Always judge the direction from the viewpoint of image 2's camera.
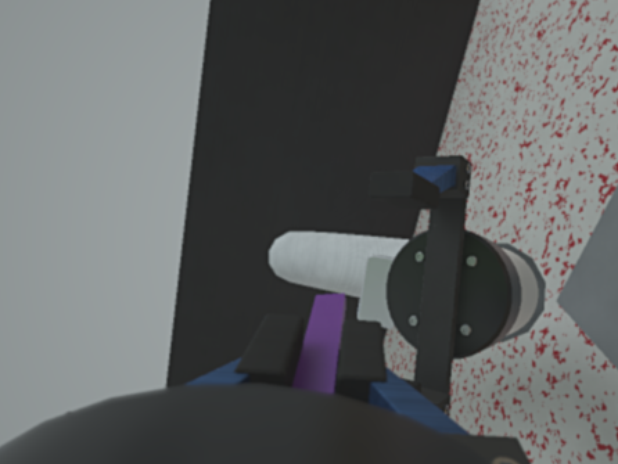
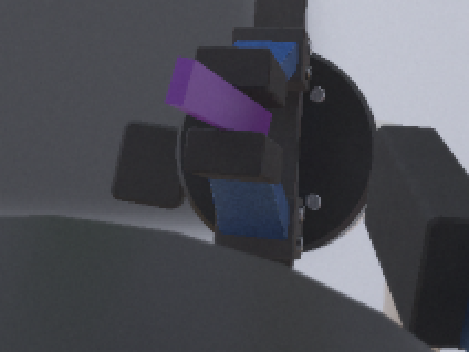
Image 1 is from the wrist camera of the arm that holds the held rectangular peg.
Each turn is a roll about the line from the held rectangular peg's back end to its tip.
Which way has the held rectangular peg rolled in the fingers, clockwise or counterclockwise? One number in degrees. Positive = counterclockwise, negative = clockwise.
-10

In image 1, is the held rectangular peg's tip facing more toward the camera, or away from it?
away

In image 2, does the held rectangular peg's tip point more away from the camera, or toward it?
toward
